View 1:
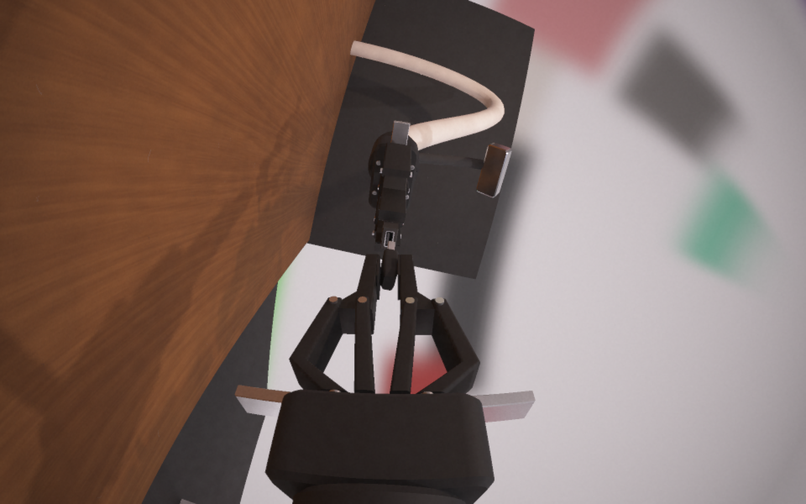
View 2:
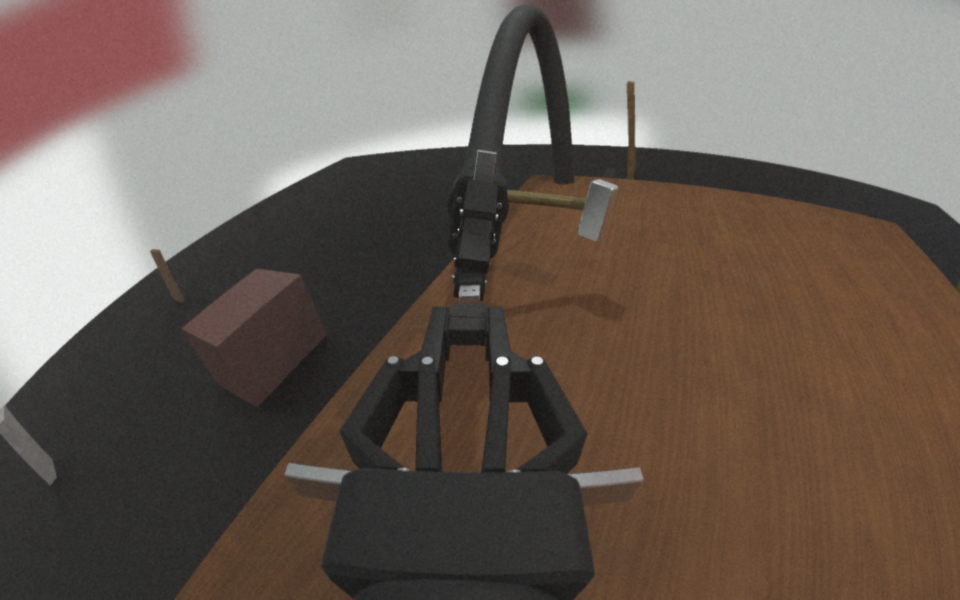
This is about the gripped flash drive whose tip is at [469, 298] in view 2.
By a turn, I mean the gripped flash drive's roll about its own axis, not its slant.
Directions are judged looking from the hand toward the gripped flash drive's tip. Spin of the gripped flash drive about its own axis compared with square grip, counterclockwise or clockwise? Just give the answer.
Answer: clockwise
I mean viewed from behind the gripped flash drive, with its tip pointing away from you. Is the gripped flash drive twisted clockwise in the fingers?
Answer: yes
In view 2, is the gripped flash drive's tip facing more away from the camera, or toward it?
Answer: toward
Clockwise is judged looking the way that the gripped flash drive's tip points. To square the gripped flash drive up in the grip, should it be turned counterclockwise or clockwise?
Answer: counterclockwise
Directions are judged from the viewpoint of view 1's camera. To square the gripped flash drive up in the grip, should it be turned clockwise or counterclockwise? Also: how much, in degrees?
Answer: counterclockwise, 11.7 deg
